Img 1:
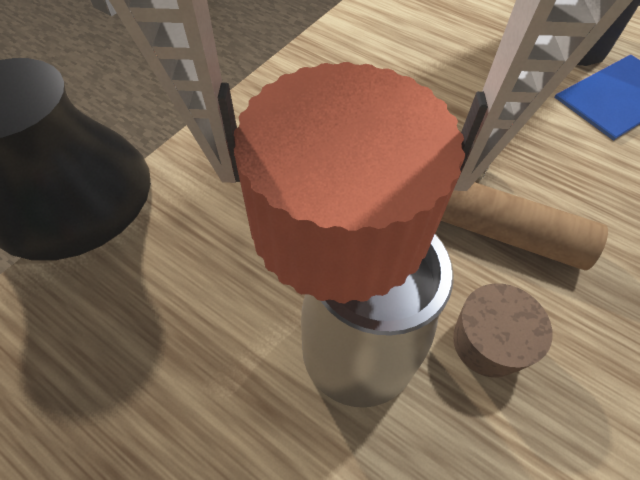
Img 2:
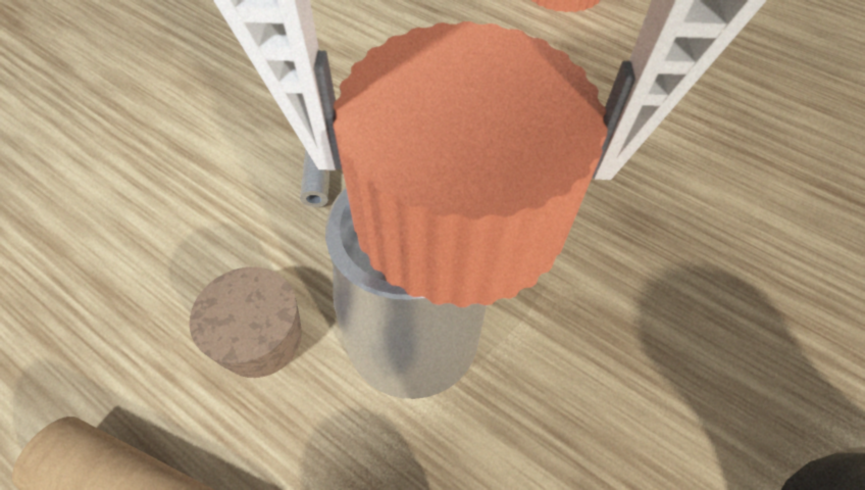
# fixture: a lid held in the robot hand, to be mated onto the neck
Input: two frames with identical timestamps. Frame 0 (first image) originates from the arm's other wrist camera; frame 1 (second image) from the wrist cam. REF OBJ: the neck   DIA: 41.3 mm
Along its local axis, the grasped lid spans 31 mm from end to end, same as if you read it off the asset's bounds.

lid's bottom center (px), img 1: (340, 220)
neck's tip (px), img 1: (381, 265)
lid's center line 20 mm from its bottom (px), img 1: (345, 170)
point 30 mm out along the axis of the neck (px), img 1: (399, 201)
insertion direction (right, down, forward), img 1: [-0.02, 0.54, 0.84]
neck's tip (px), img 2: (407, 223)
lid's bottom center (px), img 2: (460, 210)
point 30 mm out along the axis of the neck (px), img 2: (403, 142)
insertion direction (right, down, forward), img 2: [-0.02, 0.54, 0.84]
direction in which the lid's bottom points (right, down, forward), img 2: [-0.02, 0.54, 0.84]
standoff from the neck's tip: 1.40 cm
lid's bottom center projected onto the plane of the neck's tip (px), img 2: (457, 243)
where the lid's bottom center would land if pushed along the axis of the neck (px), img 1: (338, 248)

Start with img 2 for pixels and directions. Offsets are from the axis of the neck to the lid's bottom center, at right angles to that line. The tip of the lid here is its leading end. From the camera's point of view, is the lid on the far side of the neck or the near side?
The near side

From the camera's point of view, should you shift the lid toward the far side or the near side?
The far side

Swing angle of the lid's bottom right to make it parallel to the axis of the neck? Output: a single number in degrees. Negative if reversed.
0.0

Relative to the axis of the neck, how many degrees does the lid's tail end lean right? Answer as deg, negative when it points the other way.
0.0

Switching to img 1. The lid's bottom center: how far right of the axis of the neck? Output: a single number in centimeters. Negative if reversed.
-1.33

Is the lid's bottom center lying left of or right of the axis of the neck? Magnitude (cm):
1.33 cm left
